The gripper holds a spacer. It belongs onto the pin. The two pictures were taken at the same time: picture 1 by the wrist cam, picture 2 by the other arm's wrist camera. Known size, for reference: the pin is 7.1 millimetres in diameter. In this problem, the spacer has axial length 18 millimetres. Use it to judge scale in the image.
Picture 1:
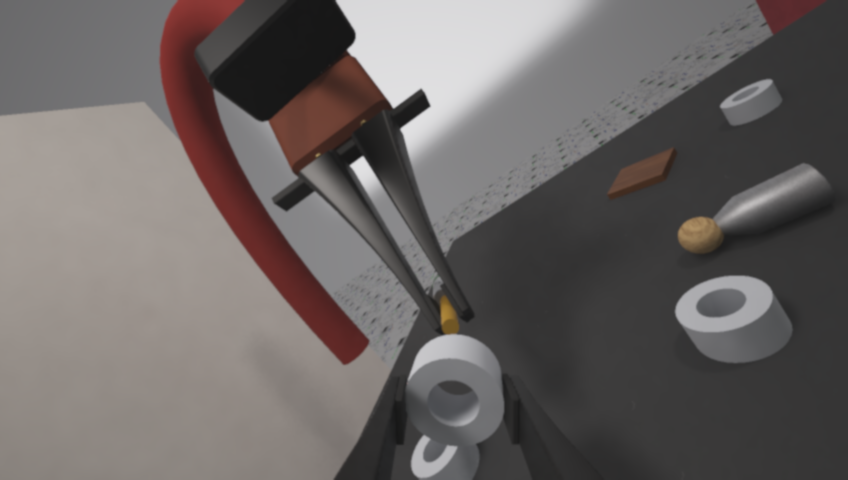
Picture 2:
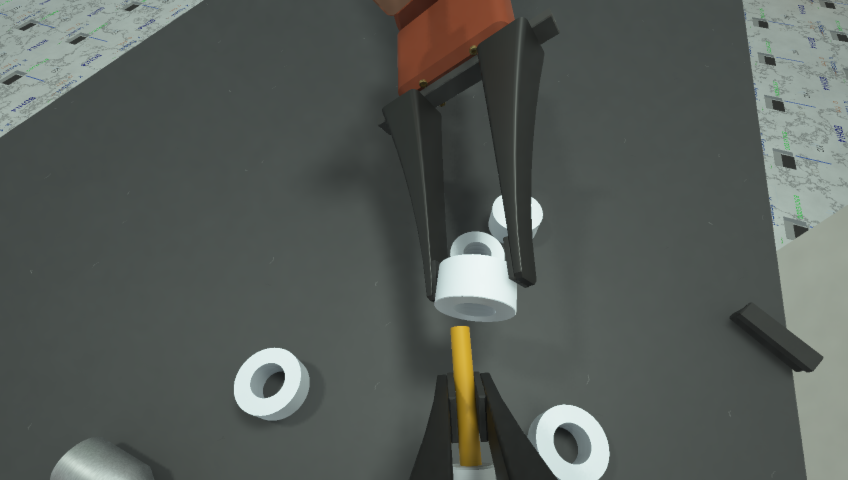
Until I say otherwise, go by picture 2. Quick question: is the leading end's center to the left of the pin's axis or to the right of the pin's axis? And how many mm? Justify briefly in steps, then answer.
Leading end at (474, 310), pin at (459, 328)
Gap along the axis ≈ 10.2 mm
Pushed straight on, it lands at (476, 334)
Its miss has a component of 16.4 px to the right
Scale that way ≈ 2.58 px/mm
Offset = 16.4 / 2.58 = 6.4 mm
Answer: right, 6.4 mm
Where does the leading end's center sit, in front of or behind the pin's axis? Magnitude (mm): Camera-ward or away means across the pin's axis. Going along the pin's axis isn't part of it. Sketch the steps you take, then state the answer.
Picture 2: leading end at (474, 310), pin at (459, 328)
Picture 1: leading end at (456, 374), pin at (450, 327)
Let g be the gap along the axis, d the offset away from picture 2's camera, and s the offset to the right in picture 2
s ≈ 6.4 mm
In picture 2 it looks 6.9 mm out along the axis: 0.98 g - 0.21 d = 6.9
In picture 1 it looks 18.1 mm out along the axis: 0.31 g + 0.88 d + 0.37 s = 18.1
Solving: g = 10.1 mm, d = 14.3 mm
Answer: behind, 14.3 mm
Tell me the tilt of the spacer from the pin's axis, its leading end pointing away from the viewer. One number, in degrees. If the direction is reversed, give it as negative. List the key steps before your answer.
Leading end at (474, 310)
10 mm back along its center line: (476, 287)
If it were straight, that would be at (472, 287)
The difference has a component of 0.3 px away from the viewer
At about 0.73 px/mm, that's 0.3 / 0.73 = 0.4 mm
Its tail end leans asin(0.4 / 10) = 2° that way, so its leading end points toward the viewer
Answer: -2
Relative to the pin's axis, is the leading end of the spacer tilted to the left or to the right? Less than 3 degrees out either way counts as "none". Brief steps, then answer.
Leading end at (474, 310)
10 mm back along its center line: (476, 287)
If it were straight, that would be at (472, 287)
The difference has a component of 4.1 px to the right
At about 2.34 px/mm, that's 4.1 / 2.34 = 1.8 mm
Its tail end leans asin(1.8 / 10) = 10° that way, so its leading end points to the left
Answer: left
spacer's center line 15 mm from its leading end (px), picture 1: (453, 398)
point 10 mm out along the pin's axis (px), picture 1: (451, 335)
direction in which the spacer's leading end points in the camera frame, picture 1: [0.15, -0.22, 0.96]
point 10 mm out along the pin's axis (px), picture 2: (457, 302)
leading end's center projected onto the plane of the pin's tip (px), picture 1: (455, 363)
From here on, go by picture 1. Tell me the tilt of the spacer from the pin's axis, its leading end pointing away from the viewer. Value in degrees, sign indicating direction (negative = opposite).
-6
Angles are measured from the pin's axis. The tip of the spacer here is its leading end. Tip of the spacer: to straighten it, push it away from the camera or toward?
Away
